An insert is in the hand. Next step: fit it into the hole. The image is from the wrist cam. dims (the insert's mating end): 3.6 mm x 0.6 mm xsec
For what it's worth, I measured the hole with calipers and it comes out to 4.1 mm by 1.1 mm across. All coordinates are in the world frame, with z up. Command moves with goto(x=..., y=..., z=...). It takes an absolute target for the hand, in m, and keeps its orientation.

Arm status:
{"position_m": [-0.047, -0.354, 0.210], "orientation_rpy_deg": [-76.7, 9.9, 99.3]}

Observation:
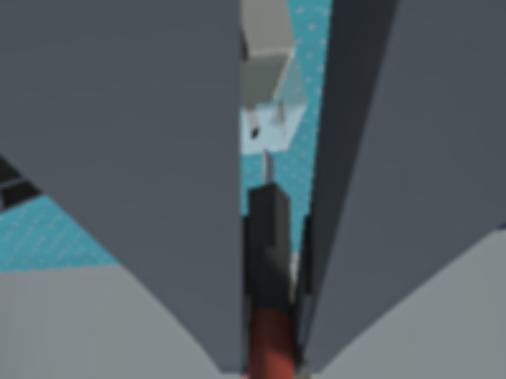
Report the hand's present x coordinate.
-0.047
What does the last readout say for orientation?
[-76.7, 9.9, 99.3]
